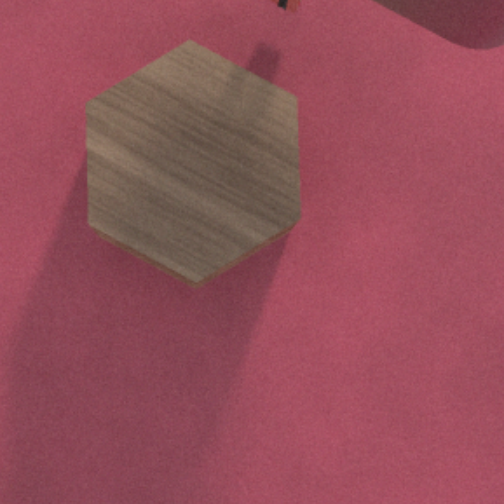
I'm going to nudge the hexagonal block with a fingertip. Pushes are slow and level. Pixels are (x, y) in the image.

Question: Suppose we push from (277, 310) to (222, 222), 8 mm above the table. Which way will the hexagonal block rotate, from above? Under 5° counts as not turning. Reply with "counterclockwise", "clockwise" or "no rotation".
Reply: no rotation
